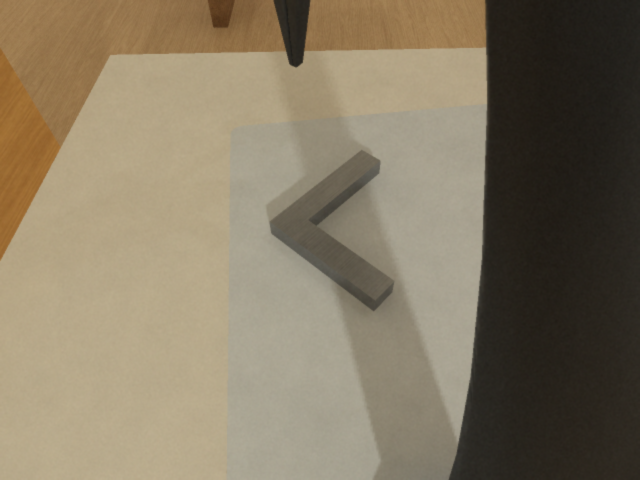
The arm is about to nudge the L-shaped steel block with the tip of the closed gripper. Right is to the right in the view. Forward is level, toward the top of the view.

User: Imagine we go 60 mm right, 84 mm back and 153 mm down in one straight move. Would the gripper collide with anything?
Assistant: Yes
